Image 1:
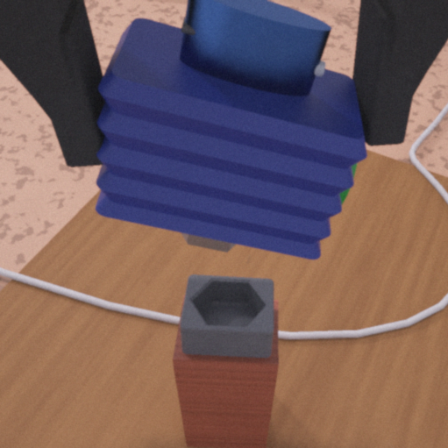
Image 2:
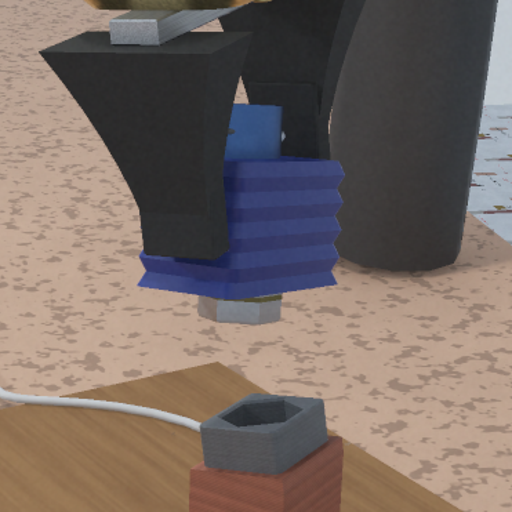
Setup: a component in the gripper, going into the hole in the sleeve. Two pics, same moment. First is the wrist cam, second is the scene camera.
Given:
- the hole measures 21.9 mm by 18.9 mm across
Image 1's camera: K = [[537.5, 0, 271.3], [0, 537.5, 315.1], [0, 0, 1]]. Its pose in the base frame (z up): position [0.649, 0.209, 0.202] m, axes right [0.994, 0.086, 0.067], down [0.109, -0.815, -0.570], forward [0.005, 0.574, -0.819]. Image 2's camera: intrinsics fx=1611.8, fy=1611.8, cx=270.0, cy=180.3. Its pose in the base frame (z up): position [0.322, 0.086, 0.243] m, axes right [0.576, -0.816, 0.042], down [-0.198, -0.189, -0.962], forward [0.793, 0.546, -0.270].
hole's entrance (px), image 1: [229, 301]
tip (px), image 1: [210, 225]
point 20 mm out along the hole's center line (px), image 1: [230, 246]
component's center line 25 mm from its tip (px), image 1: [230, 142]
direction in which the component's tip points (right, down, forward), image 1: [-0.26, 0.62, 0.74]
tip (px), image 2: [238, 318]
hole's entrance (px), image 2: [262, 411]
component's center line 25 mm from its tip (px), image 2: [245, 219]
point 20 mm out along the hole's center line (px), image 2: [253, 336]
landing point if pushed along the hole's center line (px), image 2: [250, 418]
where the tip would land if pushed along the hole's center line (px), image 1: [211, 299]

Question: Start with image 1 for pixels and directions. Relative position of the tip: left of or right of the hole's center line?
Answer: left

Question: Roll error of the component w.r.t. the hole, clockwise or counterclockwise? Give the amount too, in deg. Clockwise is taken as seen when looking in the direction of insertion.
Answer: 0°

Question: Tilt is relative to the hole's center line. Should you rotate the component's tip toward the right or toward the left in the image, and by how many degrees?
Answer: Toward the right, 11°

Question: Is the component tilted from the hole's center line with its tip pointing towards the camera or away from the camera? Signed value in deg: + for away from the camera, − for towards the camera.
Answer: 6

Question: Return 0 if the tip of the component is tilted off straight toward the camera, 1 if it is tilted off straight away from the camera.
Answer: 1
